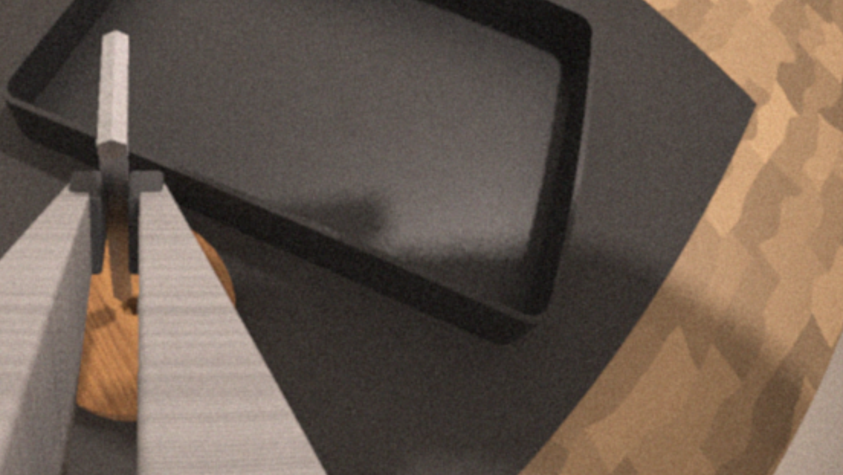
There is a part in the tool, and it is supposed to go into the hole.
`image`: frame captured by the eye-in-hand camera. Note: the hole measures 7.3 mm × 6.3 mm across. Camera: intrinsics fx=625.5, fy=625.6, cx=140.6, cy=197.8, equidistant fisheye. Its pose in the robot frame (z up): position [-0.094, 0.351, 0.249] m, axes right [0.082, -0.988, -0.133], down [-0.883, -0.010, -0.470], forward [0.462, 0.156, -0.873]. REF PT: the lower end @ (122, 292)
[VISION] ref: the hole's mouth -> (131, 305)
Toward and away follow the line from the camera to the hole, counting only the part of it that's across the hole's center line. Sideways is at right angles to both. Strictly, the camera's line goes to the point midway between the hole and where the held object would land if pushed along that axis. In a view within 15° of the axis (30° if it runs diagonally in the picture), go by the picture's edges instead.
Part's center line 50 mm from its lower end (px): (117, 208)
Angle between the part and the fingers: 52°
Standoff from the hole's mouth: 13.4 mm
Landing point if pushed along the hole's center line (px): (129, 306)
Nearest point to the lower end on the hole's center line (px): (124, 291)
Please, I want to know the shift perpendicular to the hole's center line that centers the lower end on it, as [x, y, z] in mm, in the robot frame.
[0.4, -0.7, 0.0]
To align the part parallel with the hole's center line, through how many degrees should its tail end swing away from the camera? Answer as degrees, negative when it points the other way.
0
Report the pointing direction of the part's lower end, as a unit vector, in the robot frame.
[-0.08, 0.13, -0.99]
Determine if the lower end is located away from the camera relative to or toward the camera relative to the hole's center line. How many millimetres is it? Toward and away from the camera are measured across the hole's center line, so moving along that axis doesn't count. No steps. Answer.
0.0 mm
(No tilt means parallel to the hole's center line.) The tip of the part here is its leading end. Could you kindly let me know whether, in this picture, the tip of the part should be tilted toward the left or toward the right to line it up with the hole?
The tip should be tilted toward the right.
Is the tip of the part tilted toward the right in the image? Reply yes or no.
no
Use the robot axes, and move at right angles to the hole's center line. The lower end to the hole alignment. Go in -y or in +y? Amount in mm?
-y, 0.7 mm
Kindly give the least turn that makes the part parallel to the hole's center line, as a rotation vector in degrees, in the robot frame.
[-7, -4, 0]
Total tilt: 8°
